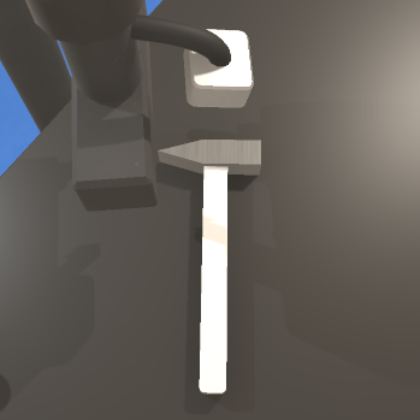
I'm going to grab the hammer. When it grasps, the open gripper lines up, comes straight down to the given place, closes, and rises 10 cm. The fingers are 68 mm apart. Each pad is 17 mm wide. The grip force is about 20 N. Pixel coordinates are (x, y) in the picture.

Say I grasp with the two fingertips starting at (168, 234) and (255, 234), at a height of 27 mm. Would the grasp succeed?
No
